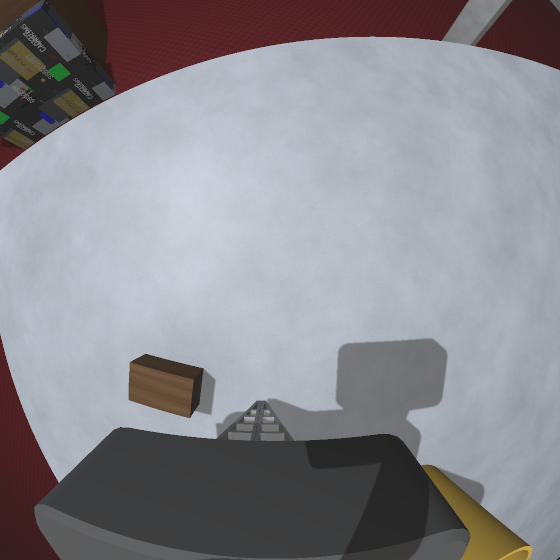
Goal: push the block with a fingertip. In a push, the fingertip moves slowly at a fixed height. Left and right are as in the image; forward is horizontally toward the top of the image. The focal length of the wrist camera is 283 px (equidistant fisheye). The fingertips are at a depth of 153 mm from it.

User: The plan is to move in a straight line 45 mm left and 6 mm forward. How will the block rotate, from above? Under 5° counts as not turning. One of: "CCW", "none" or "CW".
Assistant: none
